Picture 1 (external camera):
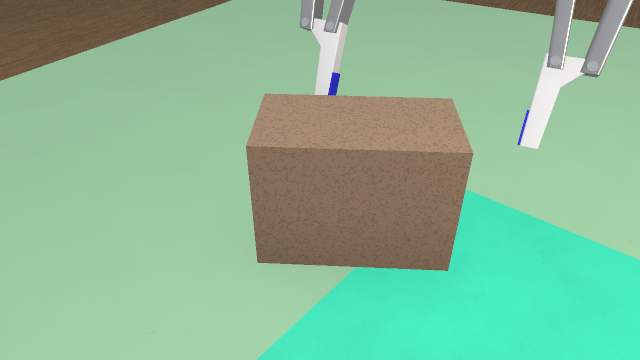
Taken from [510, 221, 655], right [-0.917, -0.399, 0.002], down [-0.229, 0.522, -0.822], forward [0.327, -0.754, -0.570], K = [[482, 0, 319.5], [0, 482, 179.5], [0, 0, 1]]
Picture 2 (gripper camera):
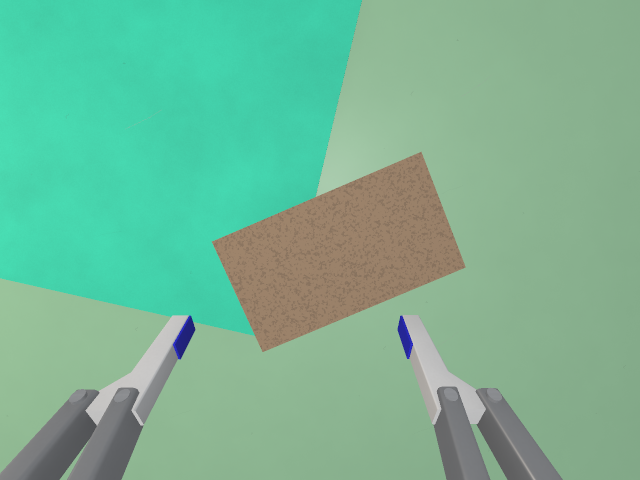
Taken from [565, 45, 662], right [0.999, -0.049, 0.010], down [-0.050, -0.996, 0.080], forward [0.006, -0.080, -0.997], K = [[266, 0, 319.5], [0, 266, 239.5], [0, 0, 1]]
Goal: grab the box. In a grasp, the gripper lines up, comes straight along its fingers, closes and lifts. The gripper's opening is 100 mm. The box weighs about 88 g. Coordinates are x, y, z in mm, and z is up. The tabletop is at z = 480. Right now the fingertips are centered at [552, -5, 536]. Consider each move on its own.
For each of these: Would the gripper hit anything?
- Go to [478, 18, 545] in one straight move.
Yes
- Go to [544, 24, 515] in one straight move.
Yes
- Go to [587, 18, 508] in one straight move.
Yes
